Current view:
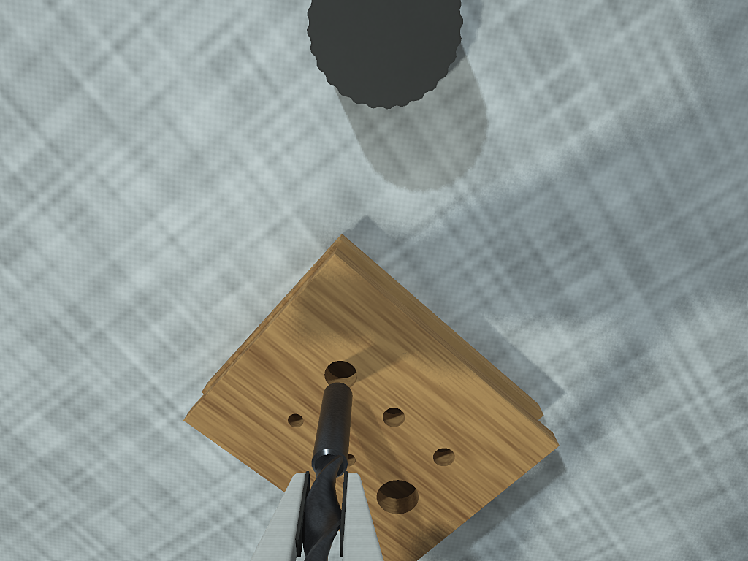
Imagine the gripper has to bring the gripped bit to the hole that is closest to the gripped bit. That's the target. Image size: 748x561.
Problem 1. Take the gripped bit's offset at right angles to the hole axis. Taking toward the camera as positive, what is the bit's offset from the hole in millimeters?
-0.6 mm
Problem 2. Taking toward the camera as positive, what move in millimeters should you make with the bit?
0.6 mm
